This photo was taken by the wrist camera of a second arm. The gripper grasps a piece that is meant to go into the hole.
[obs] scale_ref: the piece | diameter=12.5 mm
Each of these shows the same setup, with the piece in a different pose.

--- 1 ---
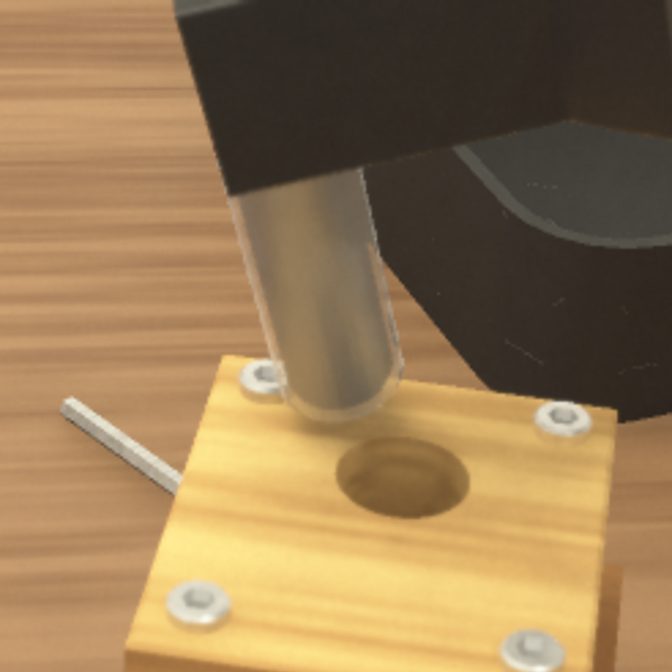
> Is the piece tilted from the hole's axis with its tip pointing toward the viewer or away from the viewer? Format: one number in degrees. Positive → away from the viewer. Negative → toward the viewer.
10
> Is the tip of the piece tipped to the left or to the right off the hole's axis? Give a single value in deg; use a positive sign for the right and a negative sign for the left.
13
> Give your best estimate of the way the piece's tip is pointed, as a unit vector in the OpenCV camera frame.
[0.17, 0.63, 0.76]

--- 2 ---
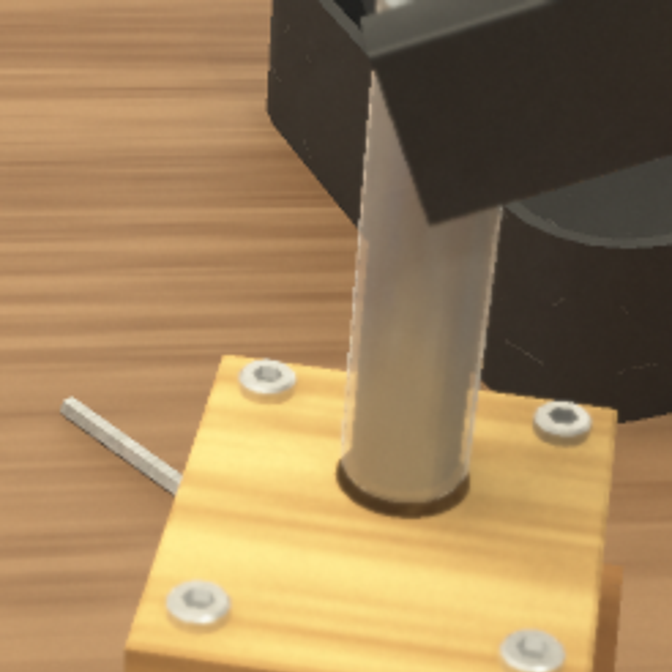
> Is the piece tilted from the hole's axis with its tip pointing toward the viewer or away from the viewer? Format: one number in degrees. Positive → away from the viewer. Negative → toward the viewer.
0
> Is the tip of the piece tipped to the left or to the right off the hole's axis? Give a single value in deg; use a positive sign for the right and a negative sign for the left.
0
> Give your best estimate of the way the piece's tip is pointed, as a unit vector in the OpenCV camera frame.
[-0.07, 0.75, 0.66]

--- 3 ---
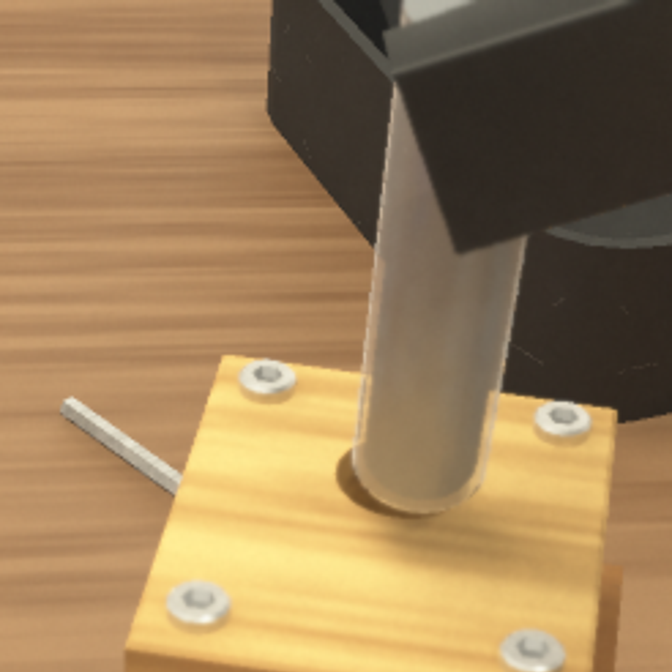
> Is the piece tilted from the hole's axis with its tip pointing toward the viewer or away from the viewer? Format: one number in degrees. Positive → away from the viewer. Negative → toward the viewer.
7
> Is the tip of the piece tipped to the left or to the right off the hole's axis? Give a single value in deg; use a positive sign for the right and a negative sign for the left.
-1
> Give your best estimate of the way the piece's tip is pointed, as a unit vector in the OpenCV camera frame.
[-0.09, 0.67, 0.74]

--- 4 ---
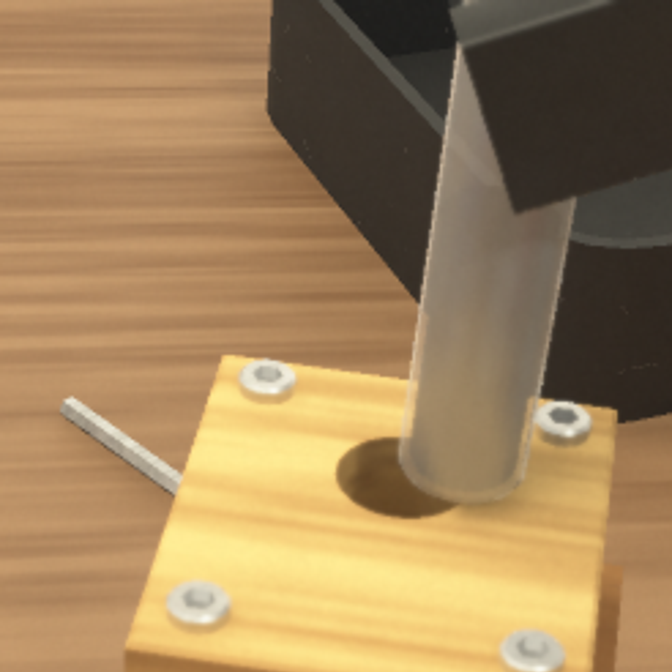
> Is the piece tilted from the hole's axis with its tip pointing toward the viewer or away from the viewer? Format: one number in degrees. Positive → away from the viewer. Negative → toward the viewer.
-4
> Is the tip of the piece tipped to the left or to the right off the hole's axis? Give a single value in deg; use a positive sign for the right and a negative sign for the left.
-2
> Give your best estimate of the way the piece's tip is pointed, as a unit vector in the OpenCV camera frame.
[-0.11, 0.79, 0.60]

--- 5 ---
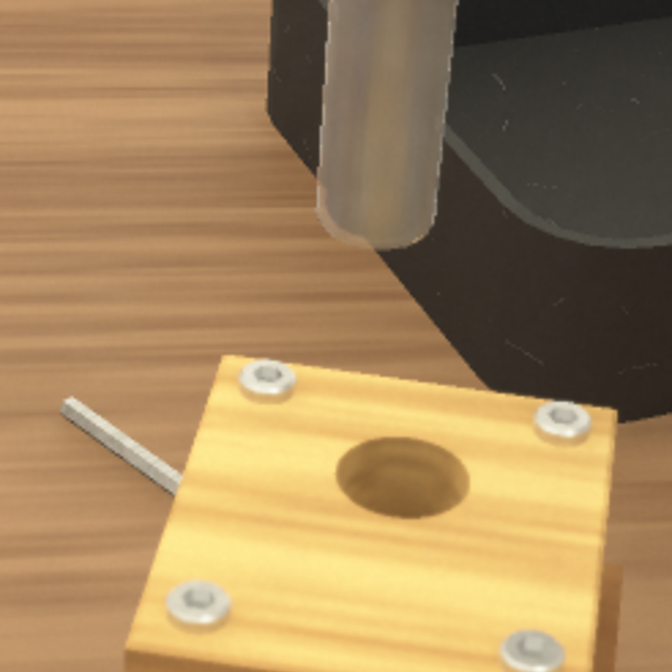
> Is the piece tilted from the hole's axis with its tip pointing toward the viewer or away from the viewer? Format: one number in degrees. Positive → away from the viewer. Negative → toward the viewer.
-1
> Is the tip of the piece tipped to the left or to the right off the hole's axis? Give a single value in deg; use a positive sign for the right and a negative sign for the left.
0
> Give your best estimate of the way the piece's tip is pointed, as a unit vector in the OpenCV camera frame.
[-0.07, 0.76, 0.64]

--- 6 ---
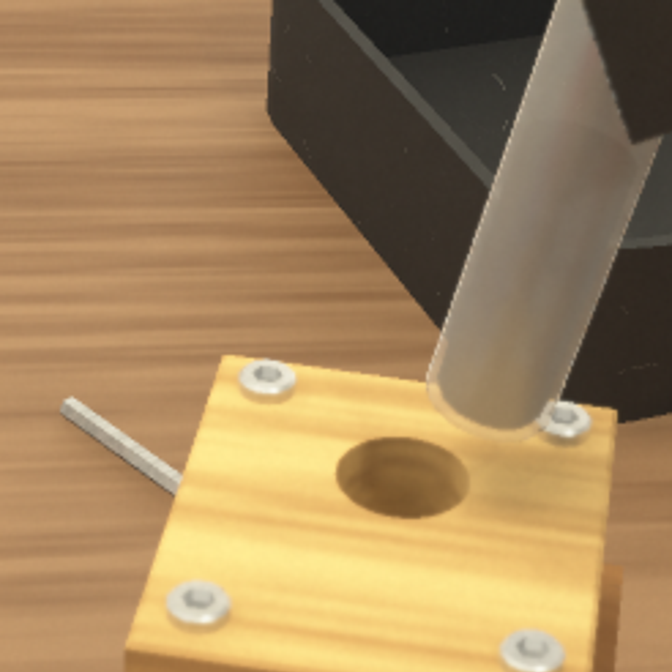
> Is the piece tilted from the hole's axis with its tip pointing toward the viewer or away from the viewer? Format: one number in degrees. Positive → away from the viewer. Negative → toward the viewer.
-2
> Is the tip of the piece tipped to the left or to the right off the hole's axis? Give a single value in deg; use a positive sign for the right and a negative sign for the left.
-11
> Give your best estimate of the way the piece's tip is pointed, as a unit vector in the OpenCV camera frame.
[-0.27, 0.74, 0.62]

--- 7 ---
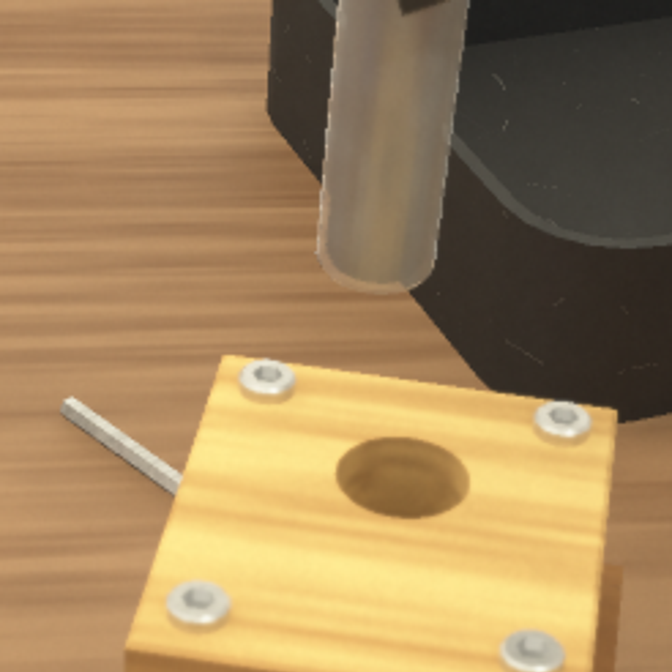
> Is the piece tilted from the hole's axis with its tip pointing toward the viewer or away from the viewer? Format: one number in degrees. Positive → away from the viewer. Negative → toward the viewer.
1
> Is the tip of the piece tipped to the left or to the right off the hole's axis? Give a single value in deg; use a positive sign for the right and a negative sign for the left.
-1
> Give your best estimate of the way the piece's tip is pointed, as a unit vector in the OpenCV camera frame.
[-0.09, 0.73, 0.67]

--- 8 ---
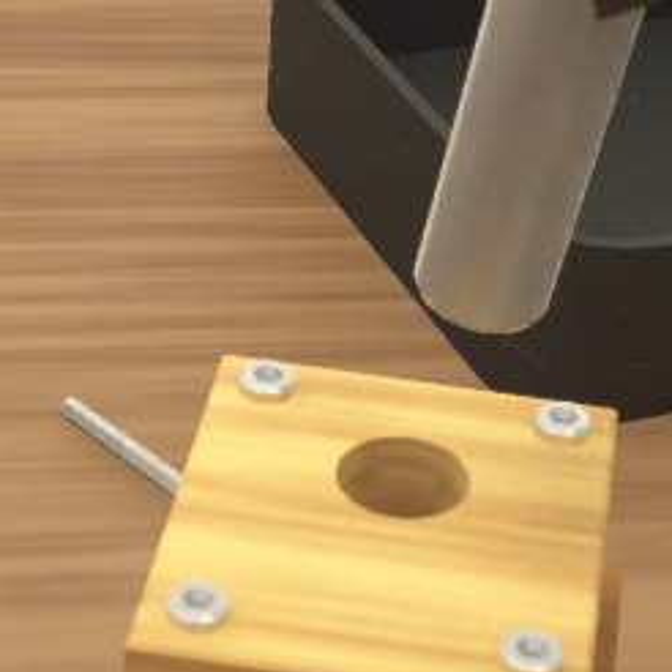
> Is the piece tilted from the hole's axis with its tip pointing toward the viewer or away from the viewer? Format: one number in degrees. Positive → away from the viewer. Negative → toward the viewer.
3
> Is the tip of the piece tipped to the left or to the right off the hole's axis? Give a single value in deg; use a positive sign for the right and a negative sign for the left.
-8
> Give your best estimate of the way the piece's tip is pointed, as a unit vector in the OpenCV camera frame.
[-0.21, 0.69, 0.69]
